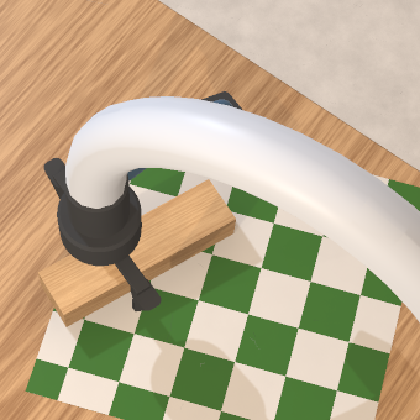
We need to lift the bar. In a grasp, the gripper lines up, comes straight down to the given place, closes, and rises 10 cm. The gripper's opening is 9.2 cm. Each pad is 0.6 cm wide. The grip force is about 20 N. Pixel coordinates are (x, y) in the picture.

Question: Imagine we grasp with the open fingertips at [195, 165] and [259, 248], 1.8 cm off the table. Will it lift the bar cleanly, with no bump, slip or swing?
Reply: No
